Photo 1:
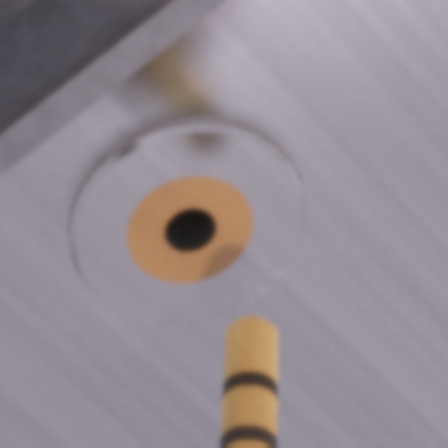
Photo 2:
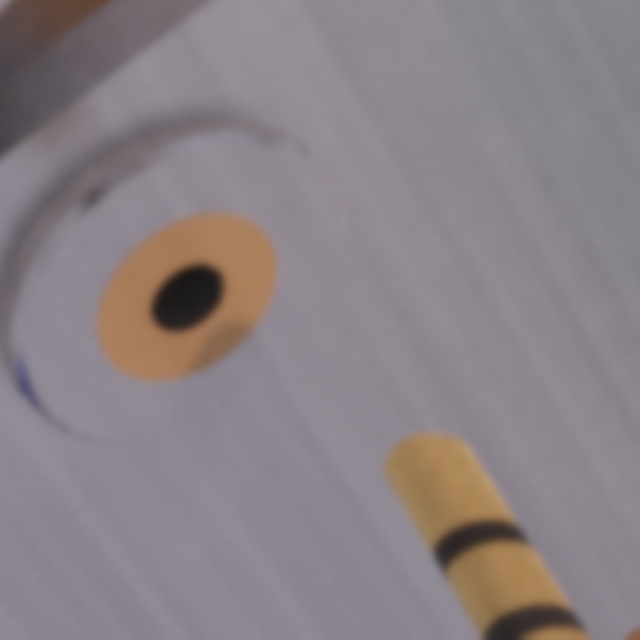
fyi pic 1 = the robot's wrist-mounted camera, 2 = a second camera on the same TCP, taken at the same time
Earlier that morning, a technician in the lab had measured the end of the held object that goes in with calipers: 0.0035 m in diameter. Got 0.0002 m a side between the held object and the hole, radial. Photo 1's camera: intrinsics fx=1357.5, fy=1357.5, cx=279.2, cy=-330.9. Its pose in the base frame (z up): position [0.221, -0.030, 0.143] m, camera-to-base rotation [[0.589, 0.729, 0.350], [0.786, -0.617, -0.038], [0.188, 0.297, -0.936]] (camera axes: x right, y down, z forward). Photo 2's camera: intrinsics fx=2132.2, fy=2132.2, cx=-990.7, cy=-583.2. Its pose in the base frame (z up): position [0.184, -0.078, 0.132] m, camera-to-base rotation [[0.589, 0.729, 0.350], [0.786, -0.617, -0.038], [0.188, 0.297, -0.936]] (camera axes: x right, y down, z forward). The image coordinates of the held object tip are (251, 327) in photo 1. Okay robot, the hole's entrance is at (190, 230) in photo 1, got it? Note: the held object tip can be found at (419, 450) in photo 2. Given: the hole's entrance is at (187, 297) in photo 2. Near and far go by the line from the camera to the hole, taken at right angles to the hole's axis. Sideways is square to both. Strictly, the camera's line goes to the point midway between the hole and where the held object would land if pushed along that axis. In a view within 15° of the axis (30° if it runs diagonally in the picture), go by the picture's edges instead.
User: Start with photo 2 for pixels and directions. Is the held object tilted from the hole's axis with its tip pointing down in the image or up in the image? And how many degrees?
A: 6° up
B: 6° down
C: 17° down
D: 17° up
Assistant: D
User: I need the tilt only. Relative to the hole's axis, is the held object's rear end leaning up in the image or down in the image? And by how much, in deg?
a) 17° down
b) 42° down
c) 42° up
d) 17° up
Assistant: a
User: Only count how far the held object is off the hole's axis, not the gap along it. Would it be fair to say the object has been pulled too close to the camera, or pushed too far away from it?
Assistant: pushed
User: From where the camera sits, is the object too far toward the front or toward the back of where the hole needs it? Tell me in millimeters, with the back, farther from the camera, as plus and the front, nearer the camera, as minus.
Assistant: +1.8 mm
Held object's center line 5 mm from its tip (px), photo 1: (249, 399)
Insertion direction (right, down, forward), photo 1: [-0.19, -0.30, 0.94]
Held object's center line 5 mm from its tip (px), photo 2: (489, 563)
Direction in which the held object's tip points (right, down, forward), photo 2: [0.01, -0.50, 0.87]
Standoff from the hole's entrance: 10.4 mm
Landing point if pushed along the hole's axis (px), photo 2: (241, 284)
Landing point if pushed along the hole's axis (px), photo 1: (228, 221)
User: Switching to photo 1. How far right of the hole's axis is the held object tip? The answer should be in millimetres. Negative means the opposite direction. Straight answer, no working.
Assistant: 2.8
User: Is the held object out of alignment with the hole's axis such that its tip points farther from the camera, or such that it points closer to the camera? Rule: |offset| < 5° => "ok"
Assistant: Closer
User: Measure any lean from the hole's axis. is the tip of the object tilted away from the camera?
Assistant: no
